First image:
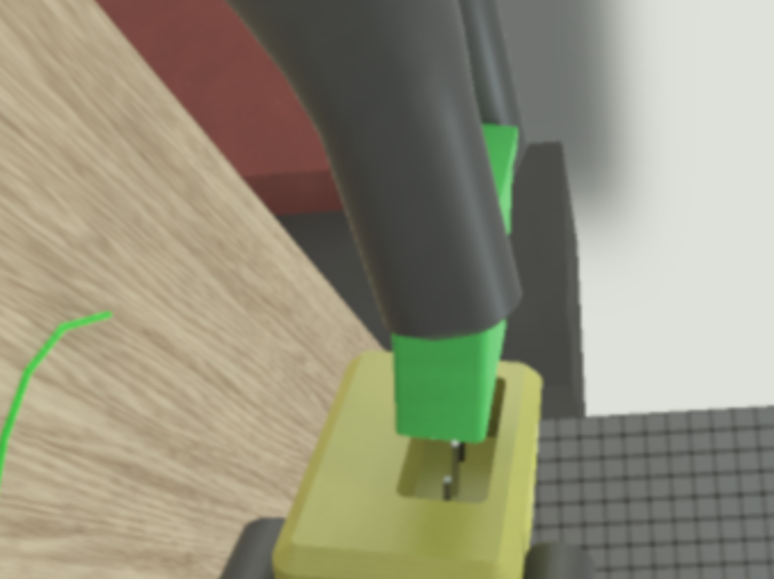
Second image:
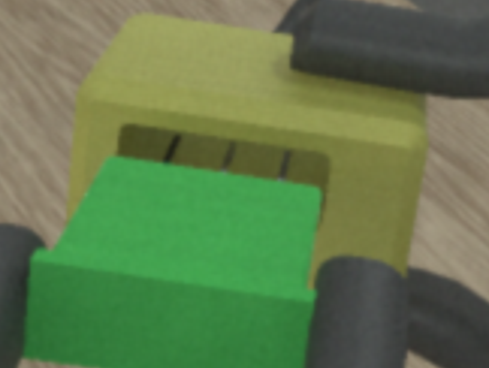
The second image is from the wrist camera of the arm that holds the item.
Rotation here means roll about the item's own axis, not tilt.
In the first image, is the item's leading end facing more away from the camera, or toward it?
Away
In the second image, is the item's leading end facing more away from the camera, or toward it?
Away
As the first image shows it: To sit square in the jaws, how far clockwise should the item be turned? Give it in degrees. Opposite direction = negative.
-4
